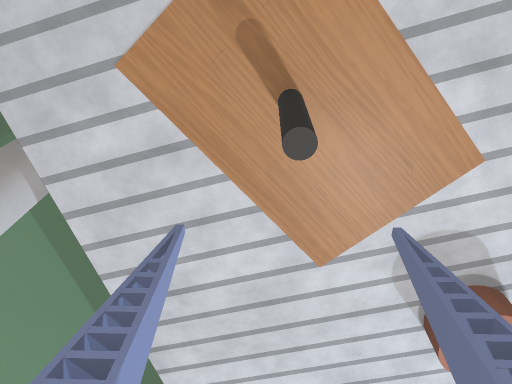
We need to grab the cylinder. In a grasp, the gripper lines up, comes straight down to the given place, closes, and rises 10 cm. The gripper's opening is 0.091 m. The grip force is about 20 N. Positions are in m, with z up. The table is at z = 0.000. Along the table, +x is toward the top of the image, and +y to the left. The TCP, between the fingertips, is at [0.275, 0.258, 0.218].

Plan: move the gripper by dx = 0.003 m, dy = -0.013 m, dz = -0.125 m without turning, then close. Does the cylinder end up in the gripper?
Yes.

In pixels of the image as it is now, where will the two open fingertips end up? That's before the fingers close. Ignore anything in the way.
[234, 132] and [359, 133]

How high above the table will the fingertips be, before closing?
0.093 m

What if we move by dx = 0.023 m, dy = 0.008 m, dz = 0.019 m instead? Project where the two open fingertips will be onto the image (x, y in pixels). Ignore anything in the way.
[148, 204] and [397, 207]

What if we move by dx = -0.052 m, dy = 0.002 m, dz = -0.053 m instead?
[205, 251] and [350, 253]

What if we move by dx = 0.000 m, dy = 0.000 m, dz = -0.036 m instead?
[198, 190] and [371, 192]

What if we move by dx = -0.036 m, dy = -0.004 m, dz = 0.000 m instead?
[199, 290] and [388, 293]

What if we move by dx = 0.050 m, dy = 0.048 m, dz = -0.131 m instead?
[147, 63] and [278, 63]

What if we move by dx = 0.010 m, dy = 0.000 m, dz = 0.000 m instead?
[182, 210] and [395, 212]

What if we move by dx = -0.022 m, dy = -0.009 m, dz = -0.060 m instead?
[221, 204] and [371, 206]

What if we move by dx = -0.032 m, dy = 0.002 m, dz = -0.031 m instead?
[196, 246] and [361, 249]
